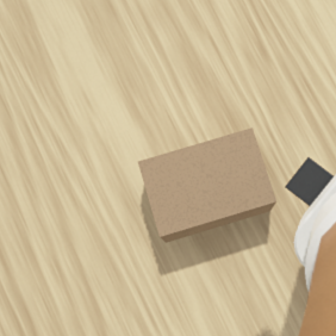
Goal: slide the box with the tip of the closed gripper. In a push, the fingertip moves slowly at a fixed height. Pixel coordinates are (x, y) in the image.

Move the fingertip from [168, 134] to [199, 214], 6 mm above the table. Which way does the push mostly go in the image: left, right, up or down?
down

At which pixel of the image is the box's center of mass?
[207, 187]

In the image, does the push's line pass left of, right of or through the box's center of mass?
Left of it

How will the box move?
It slides, and turns counterclockwise by about 55° (seen from above).
